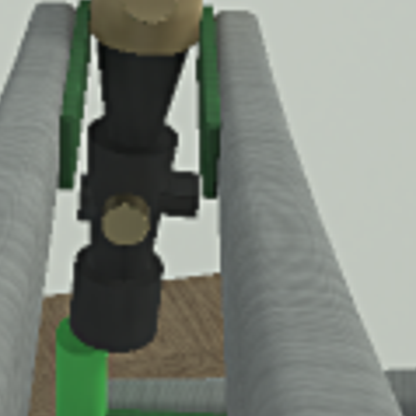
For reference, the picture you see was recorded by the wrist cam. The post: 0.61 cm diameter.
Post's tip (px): (81, 334)
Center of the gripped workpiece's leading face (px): (112, 327)
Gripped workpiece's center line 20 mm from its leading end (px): (128, 174)
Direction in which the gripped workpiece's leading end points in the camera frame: [-0.08, 0.95, 0.30]
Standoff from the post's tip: 0.15 cm
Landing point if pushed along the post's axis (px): (112, 336)

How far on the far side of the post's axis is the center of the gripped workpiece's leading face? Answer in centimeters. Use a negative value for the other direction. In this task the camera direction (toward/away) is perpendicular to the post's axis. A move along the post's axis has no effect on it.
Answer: -0.02

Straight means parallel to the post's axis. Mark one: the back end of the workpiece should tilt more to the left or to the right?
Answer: left

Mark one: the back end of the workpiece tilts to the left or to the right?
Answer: right

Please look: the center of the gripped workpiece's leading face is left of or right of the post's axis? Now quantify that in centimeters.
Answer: 0.36 cm right

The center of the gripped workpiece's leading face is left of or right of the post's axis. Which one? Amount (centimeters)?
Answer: 0.36 cm right

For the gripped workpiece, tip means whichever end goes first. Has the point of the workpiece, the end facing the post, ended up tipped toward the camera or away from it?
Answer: Toward the camera

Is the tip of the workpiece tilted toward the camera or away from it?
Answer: toward
